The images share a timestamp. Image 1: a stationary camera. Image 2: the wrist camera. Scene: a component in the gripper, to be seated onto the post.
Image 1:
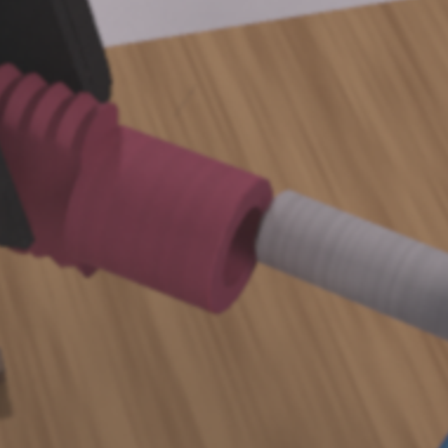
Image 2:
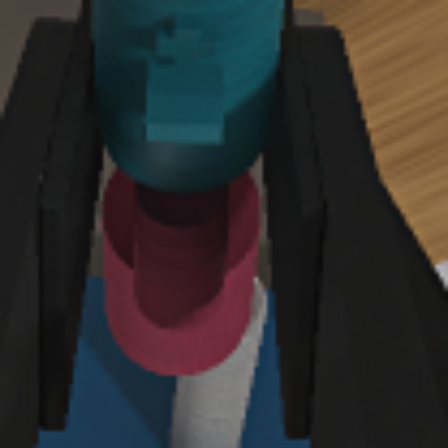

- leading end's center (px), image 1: (242, 246)
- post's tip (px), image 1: (271, 224)
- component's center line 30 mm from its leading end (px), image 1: (39, 168)
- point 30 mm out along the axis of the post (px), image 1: (76, 145)
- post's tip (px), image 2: (228, 297)
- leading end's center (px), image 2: (178, 300)
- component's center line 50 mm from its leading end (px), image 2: (186, 42)
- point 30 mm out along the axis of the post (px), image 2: (252, 154)
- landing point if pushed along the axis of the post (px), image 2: (178, 303)
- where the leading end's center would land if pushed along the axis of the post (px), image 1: (247, 248)

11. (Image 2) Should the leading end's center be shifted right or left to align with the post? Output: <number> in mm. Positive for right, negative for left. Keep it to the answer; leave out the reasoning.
6.2

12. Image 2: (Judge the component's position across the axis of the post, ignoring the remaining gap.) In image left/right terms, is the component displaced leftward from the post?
Yes

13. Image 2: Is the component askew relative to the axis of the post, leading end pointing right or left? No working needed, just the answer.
right

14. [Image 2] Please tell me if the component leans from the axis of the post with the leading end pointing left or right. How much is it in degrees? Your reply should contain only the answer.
right, 3 degrees

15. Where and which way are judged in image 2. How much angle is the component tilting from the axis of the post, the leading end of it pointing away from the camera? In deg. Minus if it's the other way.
1

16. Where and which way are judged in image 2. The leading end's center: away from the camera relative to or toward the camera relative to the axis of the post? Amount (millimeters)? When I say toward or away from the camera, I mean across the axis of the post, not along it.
toward, 1.9 mm

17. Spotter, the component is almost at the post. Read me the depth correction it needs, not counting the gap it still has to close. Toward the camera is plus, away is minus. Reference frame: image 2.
-1.9 mm
